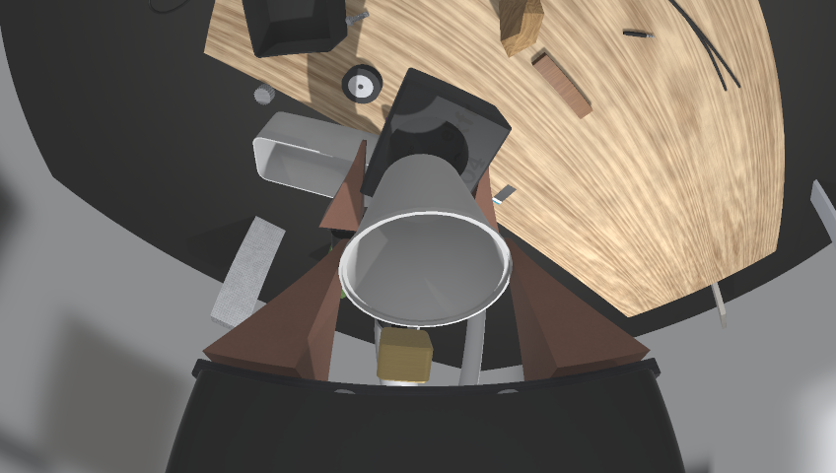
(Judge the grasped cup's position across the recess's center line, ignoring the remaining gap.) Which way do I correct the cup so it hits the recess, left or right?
right

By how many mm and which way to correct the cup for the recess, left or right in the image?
3.5 mm right

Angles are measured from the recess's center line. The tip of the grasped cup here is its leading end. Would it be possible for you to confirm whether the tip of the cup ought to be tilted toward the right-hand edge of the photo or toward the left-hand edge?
It ought to be tilted toward the right-hand edge.

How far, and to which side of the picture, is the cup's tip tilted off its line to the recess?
2° to the left

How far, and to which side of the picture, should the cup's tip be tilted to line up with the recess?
2° to the right

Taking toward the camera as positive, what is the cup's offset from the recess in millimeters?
-2.5 mm

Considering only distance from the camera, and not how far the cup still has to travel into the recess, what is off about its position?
It is too far from the camera
